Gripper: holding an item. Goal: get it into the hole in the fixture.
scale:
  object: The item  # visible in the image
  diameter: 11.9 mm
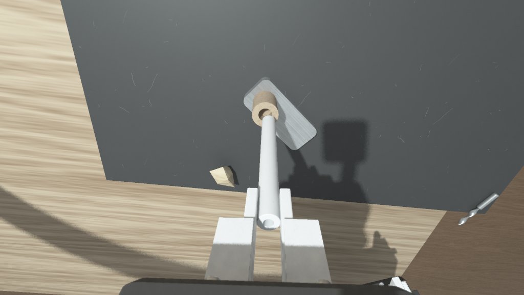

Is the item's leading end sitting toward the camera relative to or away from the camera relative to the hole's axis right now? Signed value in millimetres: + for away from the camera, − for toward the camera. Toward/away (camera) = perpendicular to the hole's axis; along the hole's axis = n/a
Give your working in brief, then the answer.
Tip at (268, 121), hole at (265, 114)
Gap along the axis ≈ 6.7 mm
Pushed straight in, it lands at (268, 118)
Its miss has a component of 3.7 px away from the camera
Scale that way ≈ 1.01 px/mm
Offset = 3.7 / 1.01 = 3.7 mm
Final answer: 3.7

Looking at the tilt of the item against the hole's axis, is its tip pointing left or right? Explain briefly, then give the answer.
Tip at (268, 121)
50 mm back along its center line: (268, 151)
If it were straight, that would be at (270, 150)
The difference has a component of 2.0 px left
At about 1.39 px/mm, that's 2.0 / 1.39 = 1.4 mm
Its back end leans asin(1.4 / 50) = 2° that way, so its tip points right
Final answer: right

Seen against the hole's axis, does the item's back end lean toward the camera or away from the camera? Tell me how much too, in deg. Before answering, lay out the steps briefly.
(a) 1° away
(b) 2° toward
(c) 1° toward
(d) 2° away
If it were straight, the item would be seen about 24° from end-on
It's seen about 26° from end-on
Its back end leans 26 - 24 = 2° away from the camera, so its tip points toward the camera
Final answer: d
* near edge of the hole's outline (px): (264, 108)
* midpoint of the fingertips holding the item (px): (268, 195)
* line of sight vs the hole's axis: 22°
